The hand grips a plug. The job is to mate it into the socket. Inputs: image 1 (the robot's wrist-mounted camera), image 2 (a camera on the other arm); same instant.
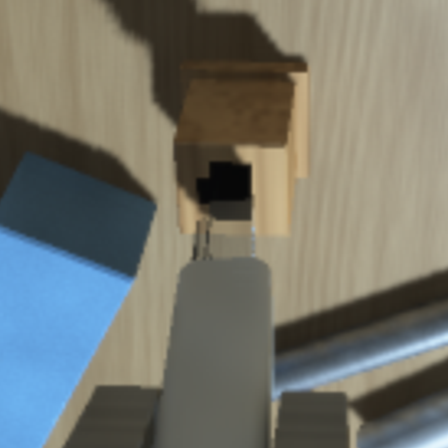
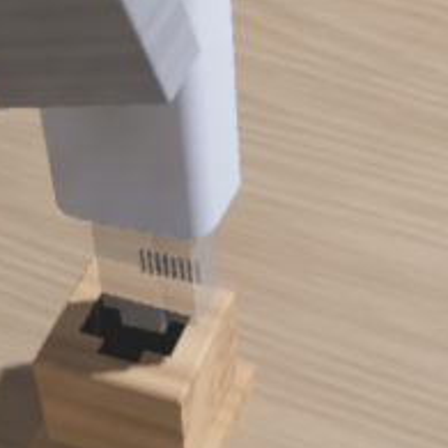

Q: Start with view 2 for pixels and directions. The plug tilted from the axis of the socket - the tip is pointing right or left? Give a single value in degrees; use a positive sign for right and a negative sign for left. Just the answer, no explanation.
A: 1
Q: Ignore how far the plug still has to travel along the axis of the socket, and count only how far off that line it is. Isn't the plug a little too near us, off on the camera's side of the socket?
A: Yes
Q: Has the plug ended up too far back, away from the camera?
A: No
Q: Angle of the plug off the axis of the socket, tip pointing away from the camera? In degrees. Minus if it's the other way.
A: -7
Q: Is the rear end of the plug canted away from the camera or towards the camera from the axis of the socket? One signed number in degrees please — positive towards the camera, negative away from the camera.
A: -7
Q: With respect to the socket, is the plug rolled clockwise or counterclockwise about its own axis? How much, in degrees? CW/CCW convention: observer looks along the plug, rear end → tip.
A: 0°
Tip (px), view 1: (233, 230)
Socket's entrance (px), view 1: (231, 191)
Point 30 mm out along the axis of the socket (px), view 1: (195, 362)
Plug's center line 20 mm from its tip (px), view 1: (224, 337)
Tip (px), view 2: (160, 299)
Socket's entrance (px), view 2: (135, 324)
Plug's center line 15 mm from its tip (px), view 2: (148, 195)
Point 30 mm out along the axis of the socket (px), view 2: (112, 130)
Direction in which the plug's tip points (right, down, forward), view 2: [0.03, 0.66, 0.75]
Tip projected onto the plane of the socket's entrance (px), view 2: (163, 325)
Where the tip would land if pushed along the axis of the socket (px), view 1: (237, 207)
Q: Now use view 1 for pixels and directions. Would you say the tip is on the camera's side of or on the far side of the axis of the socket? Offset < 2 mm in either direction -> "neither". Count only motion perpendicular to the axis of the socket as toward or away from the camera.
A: Far side
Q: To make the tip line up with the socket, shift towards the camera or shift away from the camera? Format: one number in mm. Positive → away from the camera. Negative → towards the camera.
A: -3
